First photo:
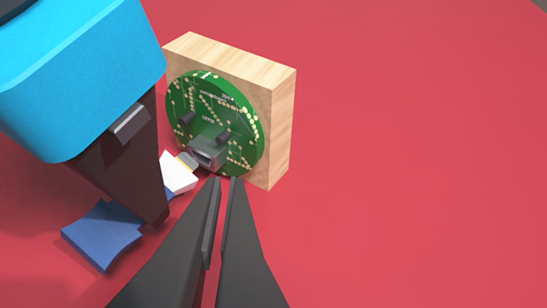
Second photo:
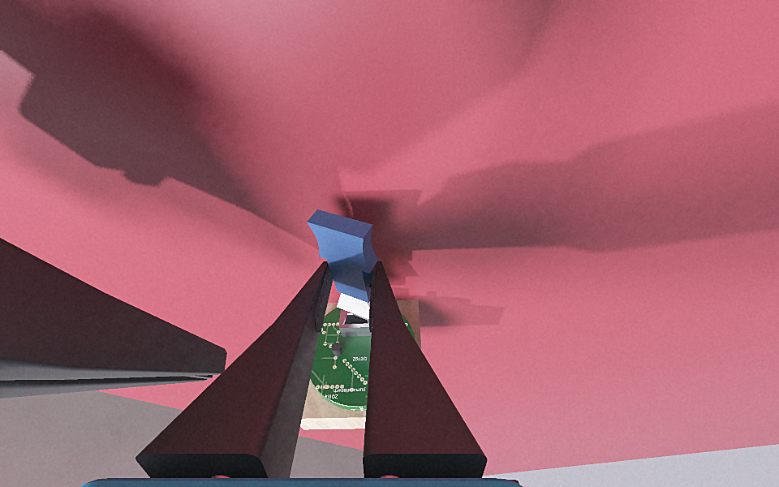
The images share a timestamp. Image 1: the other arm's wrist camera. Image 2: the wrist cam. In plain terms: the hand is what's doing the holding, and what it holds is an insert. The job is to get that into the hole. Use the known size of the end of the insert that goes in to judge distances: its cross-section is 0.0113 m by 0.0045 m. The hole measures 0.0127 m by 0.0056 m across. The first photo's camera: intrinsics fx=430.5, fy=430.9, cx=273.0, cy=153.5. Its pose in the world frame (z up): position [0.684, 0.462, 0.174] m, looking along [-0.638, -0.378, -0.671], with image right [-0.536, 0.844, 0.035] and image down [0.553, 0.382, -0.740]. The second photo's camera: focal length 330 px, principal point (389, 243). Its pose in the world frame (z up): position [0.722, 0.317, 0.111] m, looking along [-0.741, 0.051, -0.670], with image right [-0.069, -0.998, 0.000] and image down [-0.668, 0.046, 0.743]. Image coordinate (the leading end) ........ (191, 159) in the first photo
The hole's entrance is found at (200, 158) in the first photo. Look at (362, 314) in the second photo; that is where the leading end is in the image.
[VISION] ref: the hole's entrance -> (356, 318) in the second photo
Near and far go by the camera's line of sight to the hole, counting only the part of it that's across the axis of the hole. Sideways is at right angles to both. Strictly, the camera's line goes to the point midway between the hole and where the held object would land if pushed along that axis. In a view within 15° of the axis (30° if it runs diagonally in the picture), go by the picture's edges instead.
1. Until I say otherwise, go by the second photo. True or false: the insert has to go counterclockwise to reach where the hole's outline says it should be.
True.
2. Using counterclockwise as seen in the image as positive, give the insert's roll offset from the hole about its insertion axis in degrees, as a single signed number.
-24
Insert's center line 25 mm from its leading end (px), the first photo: (157, 188)
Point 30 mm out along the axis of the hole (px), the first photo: (159, 194)
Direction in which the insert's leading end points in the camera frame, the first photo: [0.54, -0.55, 0.64]
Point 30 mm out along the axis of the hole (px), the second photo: (347, 286)
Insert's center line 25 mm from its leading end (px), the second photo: (355, 288)
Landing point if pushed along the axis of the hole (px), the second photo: (363, 317)
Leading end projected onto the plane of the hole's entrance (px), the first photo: (195, 156)
